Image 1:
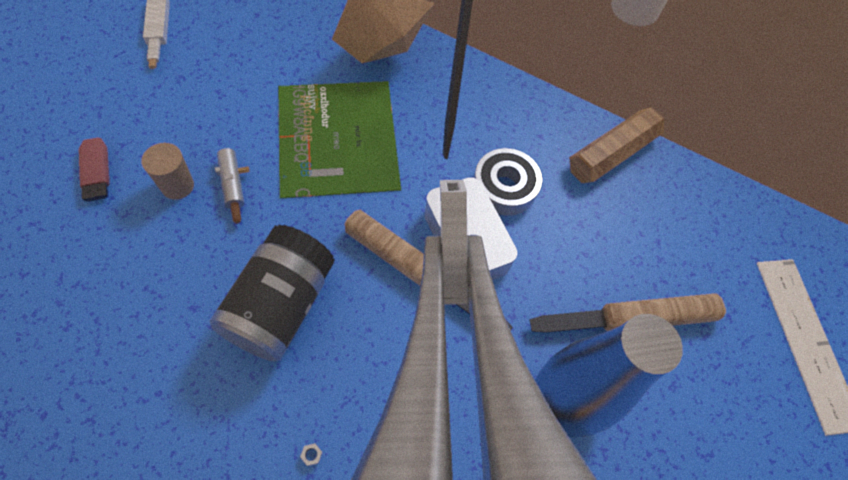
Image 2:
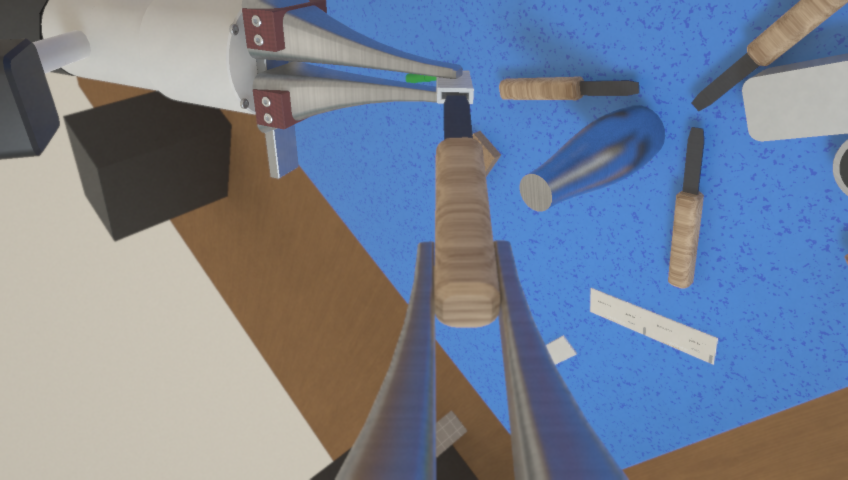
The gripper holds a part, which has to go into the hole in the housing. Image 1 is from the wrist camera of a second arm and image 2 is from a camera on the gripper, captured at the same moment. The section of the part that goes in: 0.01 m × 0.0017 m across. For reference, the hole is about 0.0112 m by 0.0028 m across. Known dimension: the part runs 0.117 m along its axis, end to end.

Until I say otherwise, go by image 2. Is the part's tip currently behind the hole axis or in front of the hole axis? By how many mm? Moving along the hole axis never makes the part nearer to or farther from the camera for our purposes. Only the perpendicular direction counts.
2 mm in front
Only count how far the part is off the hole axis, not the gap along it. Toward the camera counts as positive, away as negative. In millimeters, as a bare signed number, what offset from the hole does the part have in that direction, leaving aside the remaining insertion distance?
2
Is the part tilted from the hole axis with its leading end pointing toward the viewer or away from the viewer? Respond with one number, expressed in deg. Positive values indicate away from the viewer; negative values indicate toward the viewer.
-9
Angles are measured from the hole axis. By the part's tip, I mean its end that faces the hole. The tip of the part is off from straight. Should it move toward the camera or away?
away
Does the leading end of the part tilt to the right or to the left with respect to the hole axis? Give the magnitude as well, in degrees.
2° right
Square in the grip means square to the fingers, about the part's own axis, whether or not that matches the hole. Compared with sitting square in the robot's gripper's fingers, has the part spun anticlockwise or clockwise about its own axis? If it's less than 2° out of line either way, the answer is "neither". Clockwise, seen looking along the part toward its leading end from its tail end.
neither
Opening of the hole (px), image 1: [452, 185]
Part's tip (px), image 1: [445, 156]
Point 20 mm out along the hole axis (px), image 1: [452, 106]
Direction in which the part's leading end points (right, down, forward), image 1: [-0.13, 0.94, 0.31]
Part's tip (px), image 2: [456, 96]
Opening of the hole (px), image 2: [455, 95]
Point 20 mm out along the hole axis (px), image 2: [457, 110]
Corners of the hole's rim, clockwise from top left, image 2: [441, 92], [469, 92], [468, 99], [441, 99]
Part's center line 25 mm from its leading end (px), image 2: [457, 126]
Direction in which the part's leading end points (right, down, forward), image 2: [0.02, -0.63, 0.78]
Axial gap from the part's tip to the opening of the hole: 8 mm
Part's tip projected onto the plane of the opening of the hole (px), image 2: [455, 91]
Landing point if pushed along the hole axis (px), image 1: [445, 185]
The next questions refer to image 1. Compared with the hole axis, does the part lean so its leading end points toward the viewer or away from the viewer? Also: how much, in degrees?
0°
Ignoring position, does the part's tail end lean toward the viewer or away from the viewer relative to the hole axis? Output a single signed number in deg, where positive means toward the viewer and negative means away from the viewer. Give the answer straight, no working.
0
